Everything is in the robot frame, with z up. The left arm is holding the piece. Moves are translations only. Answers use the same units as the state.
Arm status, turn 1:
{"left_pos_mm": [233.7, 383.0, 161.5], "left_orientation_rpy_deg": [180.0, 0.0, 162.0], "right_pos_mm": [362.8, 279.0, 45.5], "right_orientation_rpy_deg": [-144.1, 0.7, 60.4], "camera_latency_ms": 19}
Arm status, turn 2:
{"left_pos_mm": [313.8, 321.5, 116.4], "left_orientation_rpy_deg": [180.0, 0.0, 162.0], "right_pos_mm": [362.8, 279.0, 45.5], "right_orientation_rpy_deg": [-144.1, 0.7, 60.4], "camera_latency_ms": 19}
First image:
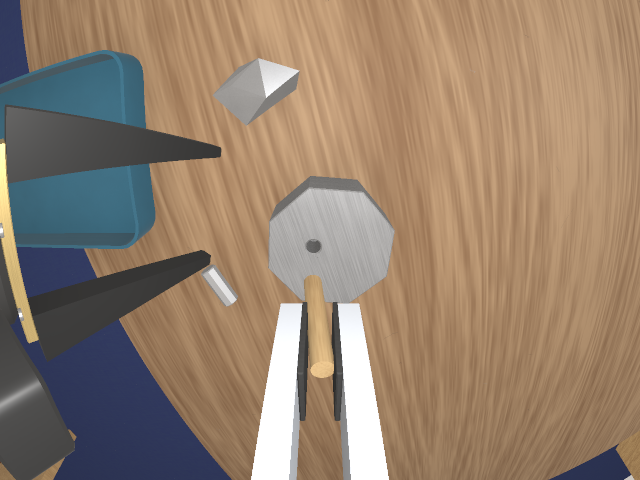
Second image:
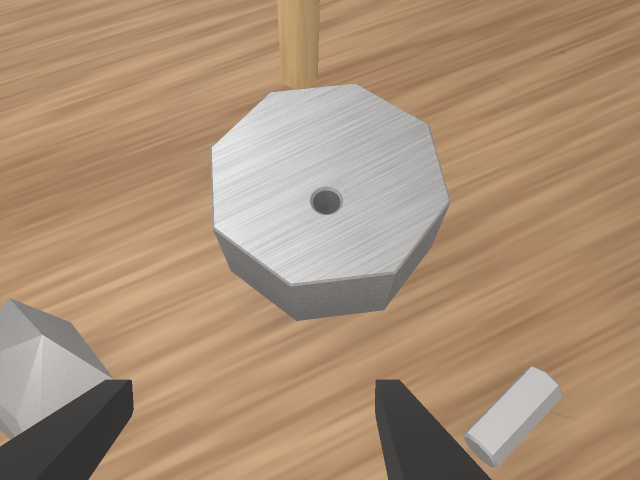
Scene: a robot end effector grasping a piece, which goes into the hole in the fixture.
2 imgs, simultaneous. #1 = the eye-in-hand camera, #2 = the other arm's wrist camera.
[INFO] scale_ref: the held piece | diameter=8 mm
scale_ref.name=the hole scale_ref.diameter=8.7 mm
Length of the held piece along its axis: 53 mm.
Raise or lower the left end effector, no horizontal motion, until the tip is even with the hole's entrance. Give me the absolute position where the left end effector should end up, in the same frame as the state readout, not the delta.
[313.8, 321.5, 63.4]
